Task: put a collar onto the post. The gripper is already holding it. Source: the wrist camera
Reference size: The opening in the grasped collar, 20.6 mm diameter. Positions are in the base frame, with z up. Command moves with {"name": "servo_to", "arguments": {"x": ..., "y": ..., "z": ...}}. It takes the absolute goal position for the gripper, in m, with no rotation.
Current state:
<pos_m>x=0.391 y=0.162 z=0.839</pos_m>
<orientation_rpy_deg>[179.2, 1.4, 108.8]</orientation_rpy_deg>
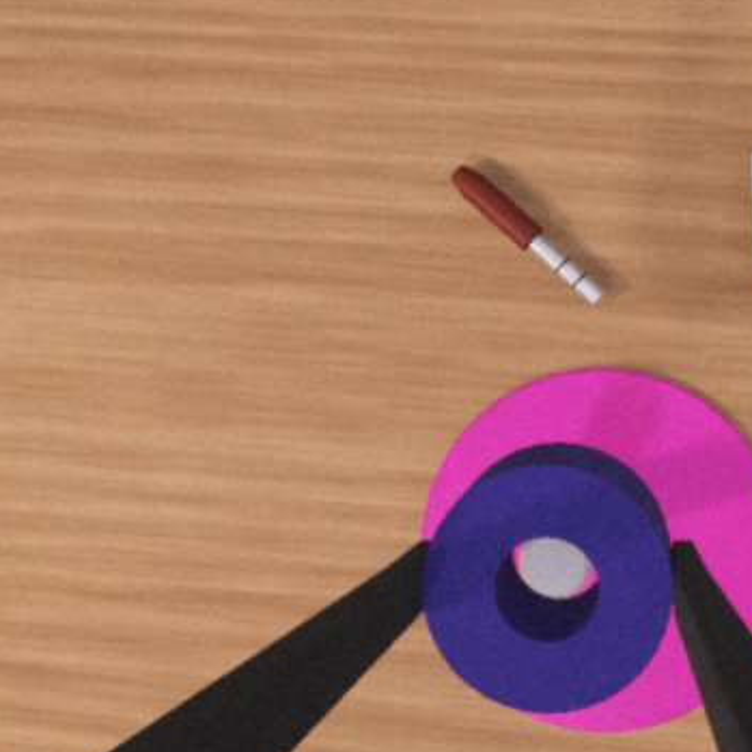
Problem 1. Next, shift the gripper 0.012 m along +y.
{"name": "servo_to", "arguments": {"x": 0.391, "y": 0.174, "z": 0.839}}
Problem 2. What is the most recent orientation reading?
[179.2, 1.4, 108.8]
